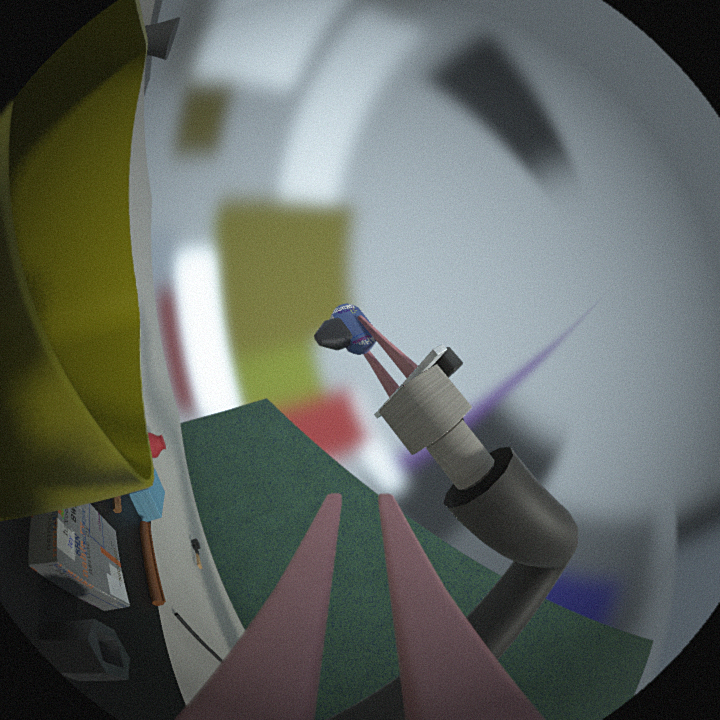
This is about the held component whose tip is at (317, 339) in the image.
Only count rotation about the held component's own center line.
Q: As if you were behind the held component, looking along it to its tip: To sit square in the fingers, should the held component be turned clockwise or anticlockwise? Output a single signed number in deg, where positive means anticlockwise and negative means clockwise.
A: -3

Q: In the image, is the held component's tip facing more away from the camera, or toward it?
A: toward

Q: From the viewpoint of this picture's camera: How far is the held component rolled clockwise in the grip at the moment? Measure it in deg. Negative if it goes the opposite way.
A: 3
